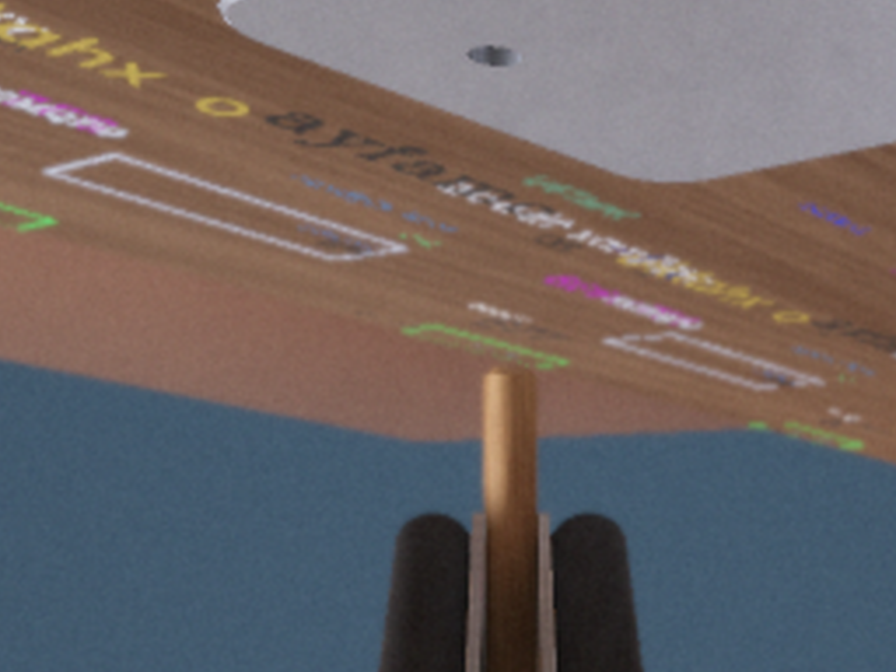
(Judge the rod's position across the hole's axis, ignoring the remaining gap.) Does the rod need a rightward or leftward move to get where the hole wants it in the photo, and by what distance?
Leftward, 3.5 mm

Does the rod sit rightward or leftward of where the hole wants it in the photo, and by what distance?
Rightward, 3.5 mm

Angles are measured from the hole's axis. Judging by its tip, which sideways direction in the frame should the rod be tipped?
Right
